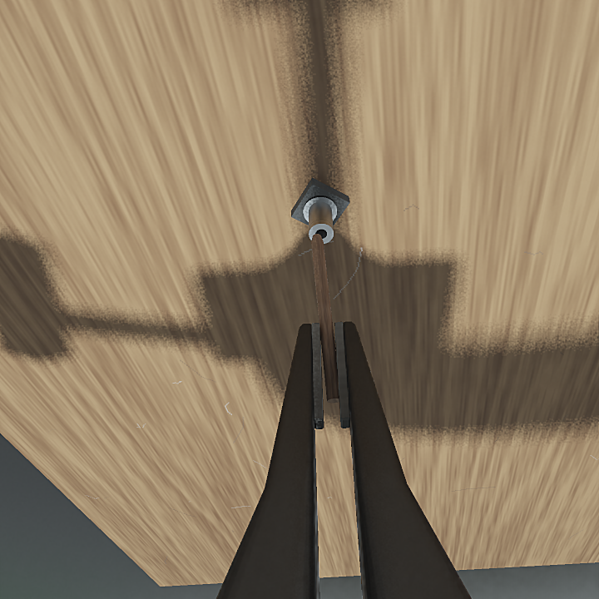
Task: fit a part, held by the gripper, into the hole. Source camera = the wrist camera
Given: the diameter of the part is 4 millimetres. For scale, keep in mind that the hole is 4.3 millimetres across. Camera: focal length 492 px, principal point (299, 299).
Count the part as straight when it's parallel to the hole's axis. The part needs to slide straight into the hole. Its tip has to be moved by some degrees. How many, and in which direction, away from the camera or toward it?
19 degrees, away from the camera.

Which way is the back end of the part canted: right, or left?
It's canted right.

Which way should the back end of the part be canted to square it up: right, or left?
It should be canted left.

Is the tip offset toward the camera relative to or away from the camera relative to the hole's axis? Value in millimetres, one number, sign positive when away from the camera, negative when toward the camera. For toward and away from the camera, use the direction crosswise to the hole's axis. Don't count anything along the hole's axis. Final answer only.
-10

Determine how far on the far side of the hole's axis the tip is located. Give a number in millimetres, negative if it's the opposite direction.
-10
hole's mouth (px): (321, 234)
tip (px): (316, 236)
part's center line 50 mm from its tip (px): (332, 380)
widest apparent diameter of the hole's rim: 12 px
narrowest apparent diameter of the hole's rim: 10 px
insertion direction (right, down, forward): [0.01, -0.67, 0.74]
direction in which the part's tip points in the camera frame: [-0.07, -0.87, 0.48]
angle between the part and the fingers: 13°
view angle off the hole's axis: 35°
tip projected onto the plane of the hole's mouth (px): (315, 211)
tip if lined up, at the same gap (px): (322, 259)
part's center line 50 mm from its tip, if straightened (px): (320, 349)
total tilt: 19°
